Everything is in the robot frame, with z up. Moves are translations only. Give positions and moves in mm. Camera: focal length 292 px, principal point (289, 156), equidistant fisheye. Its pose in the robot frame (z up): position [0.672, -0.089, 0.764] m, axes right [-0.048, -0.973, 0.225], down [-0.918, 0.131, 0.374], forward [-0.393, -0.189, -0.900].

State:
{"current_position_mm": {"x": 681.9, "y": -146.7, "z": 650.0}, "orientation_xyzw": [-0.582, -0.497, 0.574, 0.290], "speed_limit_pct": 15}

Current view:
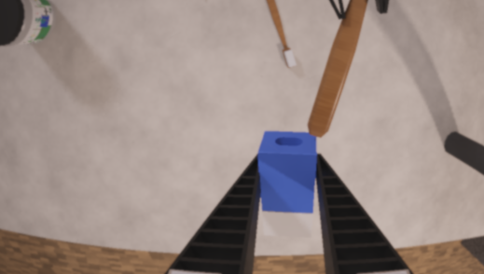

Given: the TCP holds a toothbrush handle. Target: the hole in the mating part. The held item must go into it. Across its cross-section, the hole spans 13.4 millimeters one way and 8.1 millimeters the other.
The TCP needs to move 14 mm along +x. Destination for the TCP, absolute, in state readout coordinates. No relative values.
{"x": 695.9, "y": -146.7, "z": 650.0}
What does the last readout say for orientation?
[-0.582, -0.497, 0.574, 0.290]
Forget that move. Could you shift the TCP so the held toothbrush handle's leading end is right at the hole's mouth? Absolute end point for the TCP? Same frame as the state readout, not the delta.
{"x": 678.8, "y": -134.7, "z": 645.6}
